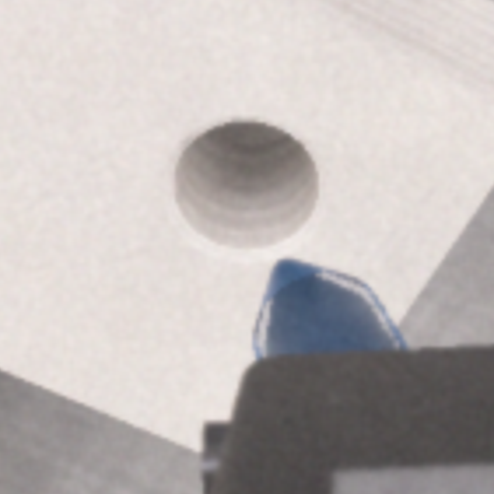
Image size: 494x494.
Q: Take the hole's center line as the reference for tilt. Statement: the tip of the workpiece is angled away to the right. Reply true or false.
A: false
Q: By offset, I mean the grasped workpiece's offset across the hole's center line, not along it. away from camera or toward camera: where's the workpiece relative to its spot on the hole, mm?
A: away from camera, 4.2 mm
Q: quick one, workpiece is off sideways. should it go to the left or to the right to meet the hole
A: to the left
